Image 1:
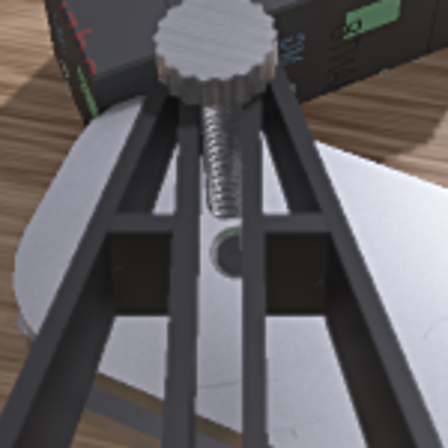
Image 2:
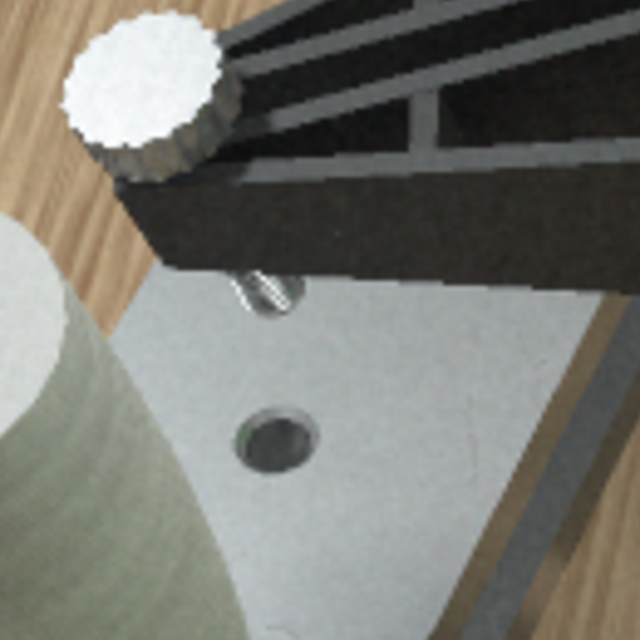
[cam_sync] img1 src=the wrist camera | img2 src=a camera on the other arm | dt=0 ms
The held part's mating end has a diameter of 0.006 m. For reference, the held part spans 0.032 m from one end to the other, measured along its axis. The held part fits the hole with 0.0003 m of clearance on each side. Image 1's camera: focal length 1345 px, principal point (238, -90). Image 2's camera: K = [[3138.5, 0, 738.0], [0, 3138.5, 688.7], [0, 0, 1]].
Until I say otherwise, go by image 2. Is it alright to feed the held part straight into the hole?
Not yet. Tilt the held part's upper end 11 deg to the right, pivoting on its tip. Move the held part 4.1 mm to the left and 2.4 mm away from the viewer. Then guide it straight in.
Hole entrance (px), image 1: (238, 252)
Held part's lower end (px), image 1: (229, 203)
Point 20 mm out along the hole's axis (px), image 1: (238, 188)
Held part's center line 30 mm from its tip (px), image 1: (216, 45)
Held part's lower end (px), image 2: (277, 293)
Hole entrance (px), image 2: (276, 440)
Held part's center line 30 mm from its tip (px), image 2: (149, 91)
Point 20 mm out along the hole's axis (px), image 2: (237, 314)
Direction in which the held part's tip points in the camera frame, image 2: [0.23, 0.46, 0.86]
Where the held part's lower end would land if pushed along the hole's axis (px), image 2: (321, 446)
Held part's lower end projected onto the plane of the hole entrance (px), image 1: (230, 281)
